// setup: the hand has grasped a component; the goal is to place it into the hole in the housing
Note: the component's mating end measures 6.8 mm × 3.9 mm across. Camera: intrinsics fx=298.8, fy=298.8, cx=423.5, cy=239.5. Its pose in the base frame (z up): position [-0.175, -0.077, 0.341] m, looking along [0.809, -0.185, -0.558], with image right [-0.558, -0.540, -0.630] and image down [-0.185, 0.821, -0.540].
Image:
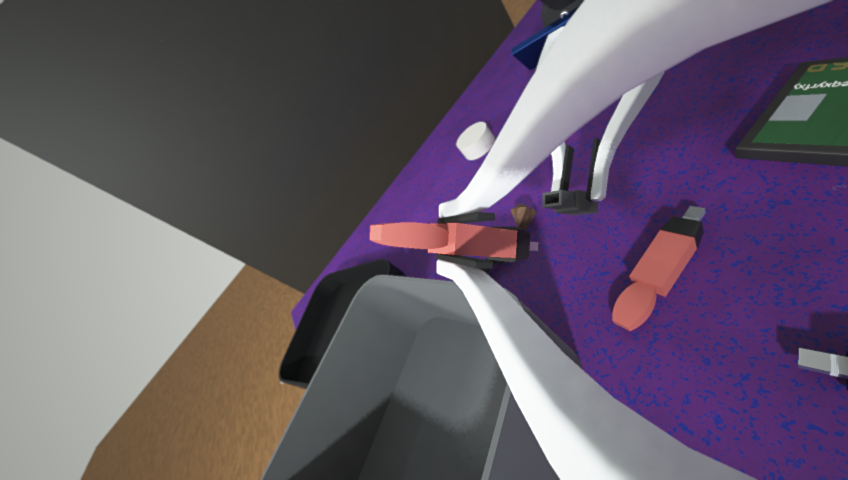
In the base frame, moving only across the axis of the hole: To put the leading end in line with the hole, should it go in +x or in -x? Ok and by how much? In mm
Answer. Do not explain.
+x, 6.9 mm
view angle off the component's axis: 35.4 degrees
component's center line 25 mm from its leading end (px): [496, 243]
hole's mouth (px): [551, 198]
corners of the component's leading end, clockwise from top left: [526, 241], [538, 242], [538, 250], [525, 250]

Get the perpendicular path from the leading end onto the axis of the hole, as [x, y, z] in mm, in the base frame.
[6.9, -20.5, 12.6]

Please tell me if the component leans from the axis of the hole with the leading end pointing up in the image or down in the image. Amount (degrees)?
down, 2.1 degrees

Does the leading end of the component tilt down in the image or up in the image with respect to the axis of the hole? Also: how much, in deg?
down, 2.1 degrees

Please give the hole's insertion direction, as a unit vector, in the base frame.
[0.00, -0.53, -0.85]
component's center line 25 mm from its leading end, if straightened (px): [496, 245]
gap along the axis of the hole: 19.4 mm
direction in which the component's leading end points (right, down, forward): [0.82, 0.07, 0.57]
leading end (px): [532, 246]
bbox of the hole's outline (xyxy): [545, 192, 559, 204]

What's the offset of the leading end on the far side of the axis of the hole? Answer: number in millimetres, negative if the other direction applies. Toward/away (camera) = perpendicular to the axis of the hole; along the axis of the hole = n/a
-5.9
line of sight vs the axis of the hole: 33.0 degrees

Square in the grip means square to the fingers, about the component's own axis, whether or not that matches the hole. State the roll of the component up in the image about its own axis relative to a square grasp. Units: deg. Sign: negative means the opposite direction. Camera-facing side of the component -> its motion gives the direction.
0.0

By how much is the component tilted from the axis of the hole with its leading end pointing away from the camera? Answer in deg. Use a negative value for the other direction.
-0.4
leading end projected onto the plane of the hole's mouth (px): [555, 246]
